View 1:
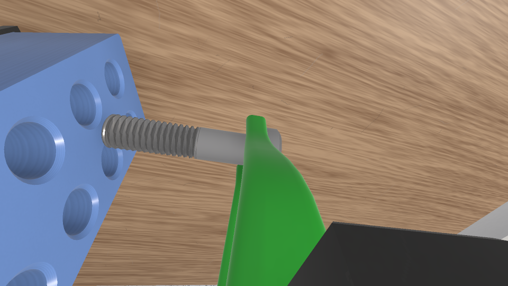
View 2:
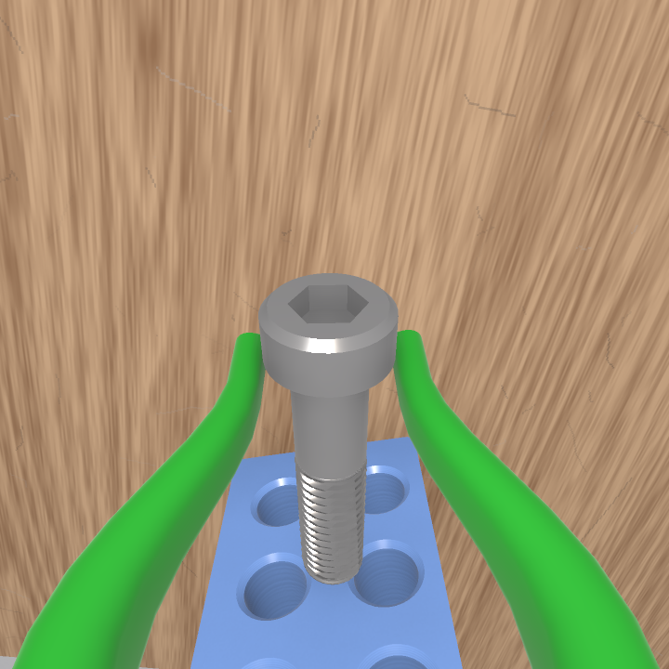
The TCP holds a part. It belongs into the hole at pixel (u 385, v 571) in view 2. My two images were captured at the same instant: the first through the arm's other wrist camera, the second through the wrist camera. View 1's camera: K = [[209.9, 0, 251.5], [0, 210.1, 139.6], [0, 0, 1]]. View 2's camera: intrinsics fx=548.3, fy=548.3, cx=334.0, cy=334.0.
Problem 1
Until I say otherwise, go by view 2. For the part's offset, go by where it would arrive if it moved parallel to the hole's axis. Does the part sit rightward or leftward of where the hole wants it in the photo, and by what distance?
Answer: Leftward, 15.4 mm
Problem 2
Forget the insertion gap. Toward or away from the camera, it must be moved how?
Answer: Toward the camera
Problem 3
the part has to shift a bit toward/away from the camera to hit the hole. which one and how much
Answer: toward, 8.1 mm
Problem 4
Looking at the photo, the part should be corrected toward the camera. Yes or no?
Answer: Yes
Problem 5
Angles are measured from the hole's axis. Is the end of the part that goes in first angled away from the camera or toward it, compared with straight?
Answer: away
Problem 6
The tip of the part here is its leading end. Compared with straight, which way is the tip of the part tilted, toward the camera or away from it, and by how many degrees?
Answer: Away from the camera, 8°
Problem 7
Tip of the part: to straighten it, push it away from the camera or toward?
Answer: Toward
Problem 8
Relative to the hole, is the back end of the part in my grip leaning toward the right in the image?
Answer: Yes
